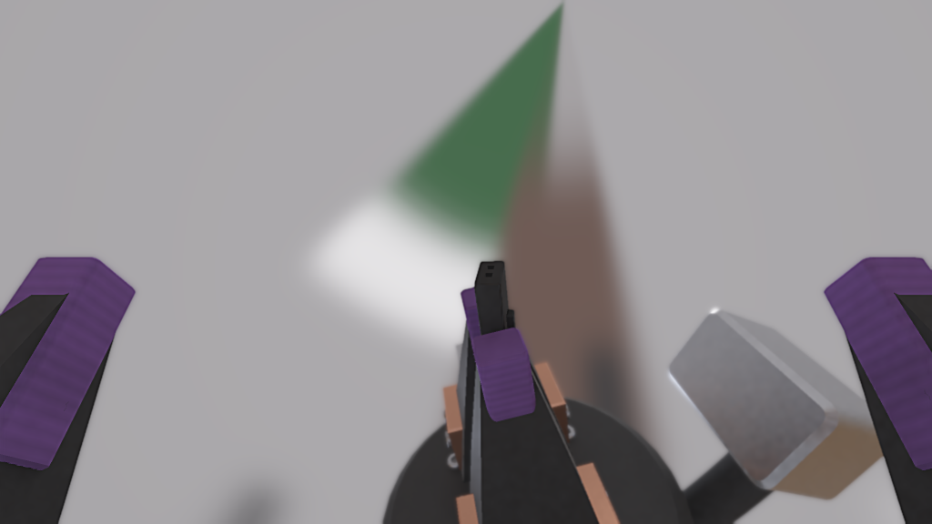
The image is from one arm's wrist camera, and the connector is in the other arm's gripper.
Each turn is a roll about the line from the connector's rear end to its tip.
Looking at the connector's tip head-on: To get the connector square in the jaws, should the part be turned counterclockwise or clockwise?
Counterclockwise
